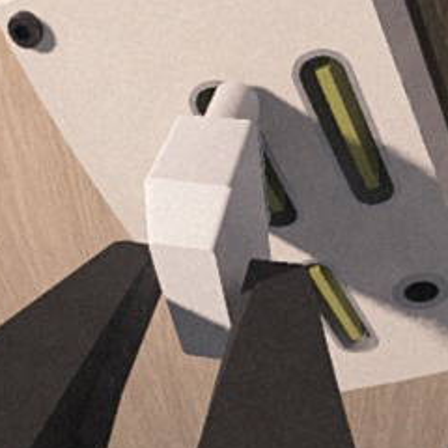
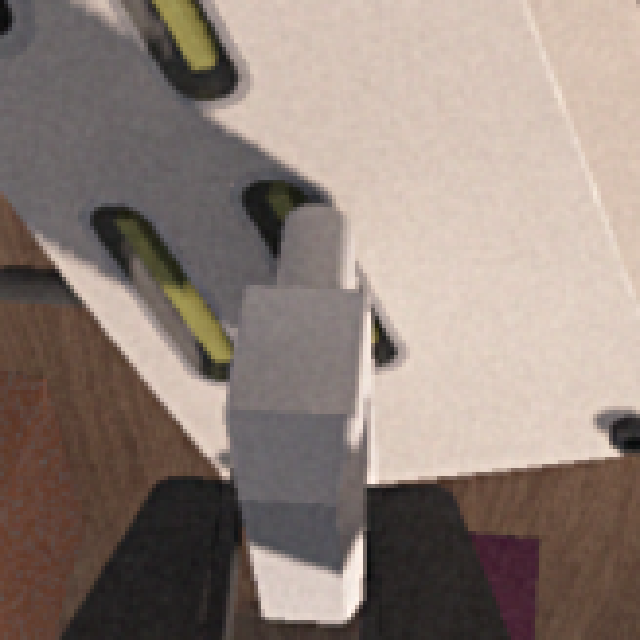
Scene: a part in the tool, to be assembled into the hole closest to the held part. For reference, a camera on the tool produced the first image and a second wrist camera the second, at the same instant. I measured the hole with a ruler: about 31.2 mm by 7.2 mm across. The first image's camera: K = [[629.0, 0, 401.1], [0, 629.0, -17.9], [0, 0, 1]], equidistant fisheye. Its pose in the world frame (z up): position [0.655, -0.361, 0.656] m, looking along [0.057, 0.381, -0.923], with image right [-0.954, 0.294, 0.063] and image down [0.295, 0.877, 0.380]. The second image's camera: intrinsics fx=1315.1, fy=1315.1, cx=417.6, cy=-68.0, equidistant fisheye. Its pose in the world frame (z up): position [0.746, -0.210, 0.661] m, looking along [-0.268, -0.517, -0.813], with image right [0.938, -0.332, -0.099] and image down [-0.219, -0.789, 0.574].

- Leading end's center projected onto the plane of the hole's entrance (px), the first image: [245, 154]
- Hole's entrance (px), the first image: [248, 162]
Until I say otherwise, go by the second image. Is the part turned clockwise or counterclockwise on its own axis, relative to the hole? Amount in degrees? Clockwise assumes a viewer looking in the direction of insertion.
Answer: Clockwise, 20 degrees
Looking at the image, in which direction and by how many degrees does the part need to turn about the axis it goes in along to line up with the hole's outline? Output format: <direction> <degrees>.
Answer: counterclockwise 20
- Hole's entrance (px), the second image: [323, 280]
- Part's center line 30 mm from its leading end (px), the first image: [198, 301]
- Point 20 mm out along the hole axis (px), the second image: [291, 439]
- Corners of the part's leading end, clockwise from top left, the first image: [214, 79], [257, 82], [271, 227], [234, 224]
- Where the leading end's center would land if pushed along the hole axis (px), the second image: [327, 291]
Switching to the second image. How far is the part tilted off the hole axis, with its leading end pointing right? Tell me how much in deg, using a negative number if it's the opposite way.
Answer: -4
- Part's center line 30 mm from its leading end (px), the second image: [298, 555]
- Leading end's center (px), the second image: [325, 303]
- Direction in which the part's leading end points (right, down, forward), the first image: [0.00, -0.38, 0.92]
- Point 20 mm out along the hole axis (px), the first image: [230, 248]
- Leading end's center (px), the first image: [244, 160]
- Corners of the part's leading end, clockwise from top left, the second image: [282, 202], [352, 205], [362, 388], [301, 385]
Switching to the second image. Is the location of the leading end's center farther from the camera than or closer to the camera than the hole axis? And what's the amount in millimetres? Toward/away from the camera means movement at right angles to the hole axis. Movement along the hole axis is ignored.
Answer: Farther, 1.7 mm
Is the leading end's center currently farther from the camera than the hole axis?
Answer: Yes
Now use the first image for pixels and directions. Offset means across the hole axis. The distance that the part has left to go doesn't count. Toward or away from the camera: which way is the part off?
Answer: Toward the camera
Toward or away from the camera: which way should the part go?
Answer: Away from the camera
